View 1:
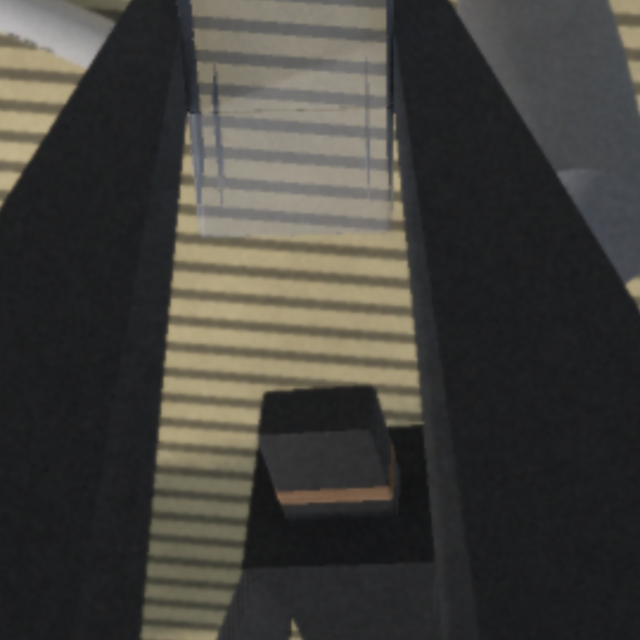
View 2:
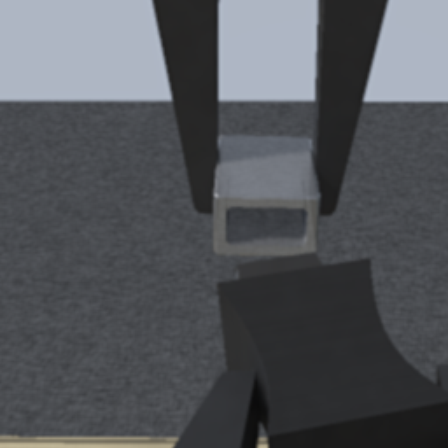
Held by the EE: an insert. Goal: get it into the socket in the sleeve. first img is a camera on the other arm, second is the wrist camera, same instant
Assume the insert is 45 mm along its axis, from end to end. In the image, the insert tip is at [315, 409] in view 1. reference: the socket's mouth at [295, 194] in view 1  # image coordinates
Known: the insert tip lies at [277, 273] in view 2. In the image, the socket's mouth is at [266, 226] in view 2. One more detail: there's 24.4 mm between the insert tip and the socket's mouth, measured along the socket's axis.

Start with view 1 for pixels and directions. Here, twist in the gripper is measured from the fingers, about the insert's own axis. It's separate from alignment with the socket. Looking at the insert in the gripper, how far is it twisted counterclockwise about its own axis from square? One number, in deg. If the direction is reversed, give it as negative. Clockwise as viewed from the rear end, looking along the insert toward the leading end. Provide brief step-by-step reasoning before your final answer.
Across its leading end, its midline runs from [260, 412] to [371, 406]
Square in the fingers, that would run from [260, 412] to [371, 407]
So it's rolled about 0°
Answer: 0

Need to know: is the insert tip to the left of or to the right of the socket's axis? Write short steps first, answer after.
Leading end at [315, 409], socket at [295, 194]
Gap along the axis ≈ 24.4 mm
Pushed straight in, it lands at [308, 226]
Its miss has a component of 11.2 px right
Scale that way ≈ 11.25 px/mm
Offset = 11.2 / 11.25 = 1.0 mm
Answer: Right

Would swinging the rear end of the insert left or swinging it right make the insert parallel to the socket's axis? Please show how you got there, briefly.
Leading end at [315, 409]
30 mm back along its center line: [373, 586]
If it were straight, that would be at [322, 593]
The difference has a component of 50.7 px right
At about 9.3 px/mm, that's 50.7 / 9.3 = 5.5 mm
Its rear end leans asin(5.5 / 30) = 11° that way, so its leading end points left
Answer: Left

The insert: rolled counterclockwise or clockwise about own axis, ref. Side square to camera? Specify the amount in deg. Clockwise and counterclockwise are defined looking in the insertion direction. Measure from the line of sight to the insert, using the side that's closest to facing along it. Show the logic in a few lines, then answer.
Across its leading end, its midline runs from [260, 412] to [371, 406]
Square to the camera, that would run from [261, 429] to [368, 390]
So it's rolled about 20° counterclockwise
Answer: Counterclockwise, 20°

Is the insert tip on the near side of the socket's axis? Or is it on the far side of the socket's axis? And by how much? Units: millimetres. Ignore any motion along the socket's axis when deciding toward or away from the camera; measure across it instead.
Near side, 4.0 mm

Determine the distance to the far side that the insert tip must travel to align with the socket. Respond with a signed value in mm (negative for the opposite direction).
+4.0

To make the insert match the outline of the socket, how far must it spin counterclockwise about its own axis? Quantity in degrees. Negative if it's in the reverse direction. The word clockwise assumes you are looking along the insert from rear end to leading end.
-6
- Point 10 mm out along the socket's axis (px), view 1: [299, 272]
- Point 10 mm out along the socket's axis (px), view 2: [267, 253]
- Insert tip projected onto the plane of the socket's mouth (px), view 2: [274, 204]

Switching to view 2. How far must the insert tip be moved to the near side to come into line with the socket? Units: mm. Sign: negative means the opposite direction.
-3.9

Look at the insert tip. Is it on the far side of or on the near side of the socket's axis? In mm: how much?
Near side, 3.9 mm

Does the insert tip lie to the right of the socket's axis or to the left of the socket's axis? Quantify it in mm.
Right, 1.3 mm

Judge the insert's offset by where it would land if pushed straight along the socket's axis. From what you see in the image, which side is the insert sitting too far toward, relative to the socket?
The right
